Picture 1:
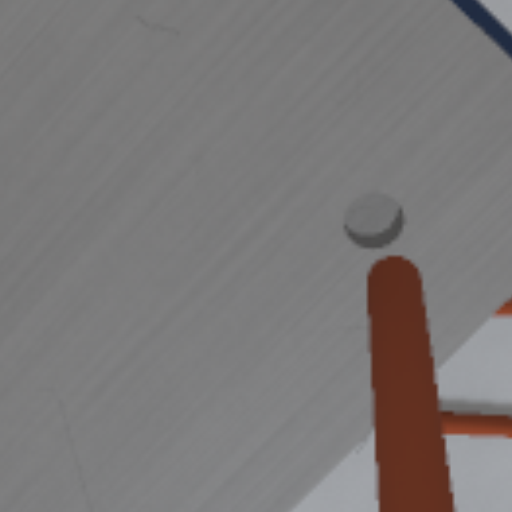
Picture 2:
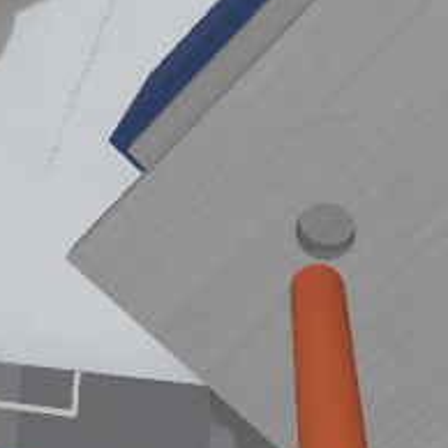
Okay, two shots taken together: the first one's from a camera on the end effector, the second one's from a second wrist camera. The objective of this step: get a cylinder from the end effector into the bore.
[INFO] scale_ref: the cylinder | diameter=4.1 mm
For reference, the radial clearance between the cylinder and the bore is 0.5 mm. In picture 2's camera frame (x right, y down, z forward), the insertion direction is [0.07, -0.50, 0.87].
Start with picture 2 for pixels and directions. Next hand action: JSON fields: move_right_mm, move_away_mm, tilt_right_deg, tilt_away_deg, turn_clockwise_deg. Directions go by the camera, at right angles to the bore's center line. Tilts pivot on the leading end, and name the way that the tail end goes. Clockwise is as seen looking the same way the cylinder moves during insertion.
{"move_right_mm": -0.1, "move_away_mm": 0.4, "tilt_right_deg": -5, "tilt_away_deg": 1, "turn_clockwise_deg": 0}
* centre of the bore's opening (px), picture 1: [374, 220]
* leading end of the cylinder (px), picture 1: [393, 281]
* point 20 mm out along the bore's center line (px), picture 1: [407, 308]
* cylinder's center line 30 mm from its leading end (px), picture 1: [413, 475]
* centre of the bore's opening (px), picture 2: [325, 231]
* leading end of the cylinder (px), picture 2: [317, 289]
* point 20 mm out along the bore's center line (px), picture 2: [310, 329]
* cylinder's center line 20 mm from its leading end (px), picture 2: [328, 407]
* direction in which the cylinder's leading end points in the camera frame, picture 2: [-0.03, -0.49, 0.87]
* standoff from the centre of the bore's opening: 13 mm
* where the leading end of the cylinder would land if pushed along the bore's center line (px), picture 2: [327, 227]
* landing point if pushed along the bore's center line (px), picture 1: [372, 225]
